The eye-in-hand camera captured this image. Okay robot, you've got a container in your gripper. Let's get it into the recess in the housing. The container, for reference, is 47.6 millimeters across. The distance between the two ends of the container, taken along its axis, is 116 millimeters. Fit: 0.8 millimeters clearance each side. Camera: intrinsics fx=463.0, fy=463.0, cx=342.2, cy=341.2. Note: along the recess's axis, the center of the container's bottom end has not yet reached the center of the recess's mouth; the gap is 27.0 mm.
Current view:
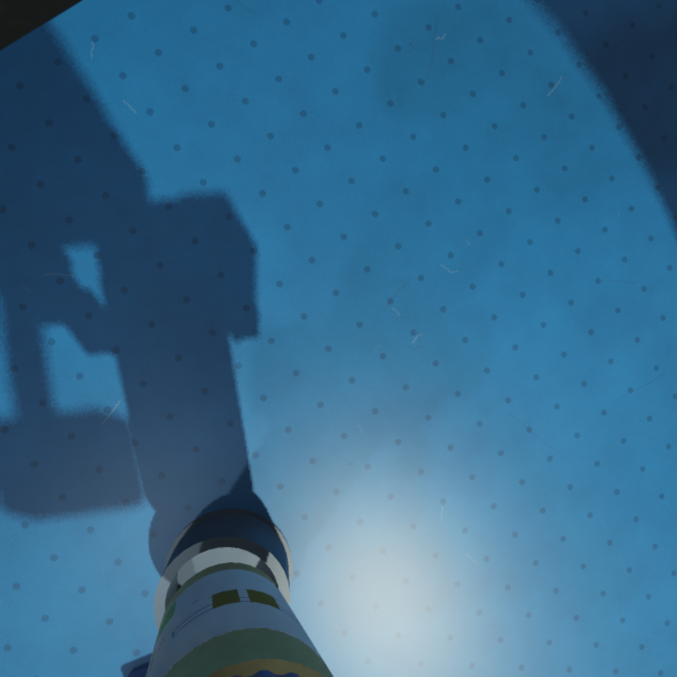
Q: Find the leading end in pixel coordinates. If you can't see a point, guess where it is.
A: [225, 629]
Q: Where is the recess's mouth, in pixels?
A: [223, 602]
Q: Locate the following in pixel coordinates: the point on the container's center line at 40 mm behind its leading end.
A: [230, 671]
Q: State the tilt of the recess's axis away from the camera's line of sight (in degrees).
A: 30°
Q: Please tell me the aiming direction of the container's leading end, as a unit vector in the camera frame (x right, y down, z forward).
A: [-0.28, 0.25, 0.93]
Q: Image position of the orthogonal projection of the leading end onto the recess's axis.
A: [215, 643]
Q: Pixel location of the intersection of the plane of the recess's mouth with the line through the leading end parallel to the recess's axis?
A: [231, 590]
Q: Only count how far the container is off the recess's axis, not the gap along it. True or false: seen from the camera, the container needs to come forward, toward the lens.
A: False
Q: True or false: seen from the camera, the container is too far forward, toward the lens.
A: True
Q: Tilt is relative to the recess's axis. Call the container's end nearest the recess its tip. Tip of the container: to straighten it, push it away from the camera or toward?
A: Toward
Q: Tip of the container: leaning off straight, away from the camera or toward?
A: Away
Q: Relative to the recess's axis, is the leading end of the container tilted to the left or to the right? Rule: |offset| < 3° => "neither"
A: left
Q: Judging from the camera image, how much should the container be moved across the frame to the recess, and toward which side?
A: 2.6 mm toward the left
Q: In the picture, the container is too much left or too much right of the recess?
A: Too much right
